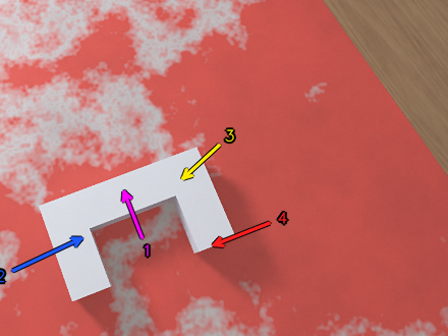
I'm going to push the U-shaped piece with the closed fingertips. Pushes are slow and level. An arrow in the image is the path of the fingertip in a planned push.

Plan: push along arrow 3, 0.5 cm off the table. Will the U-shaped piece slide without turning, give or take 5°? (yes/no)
yes
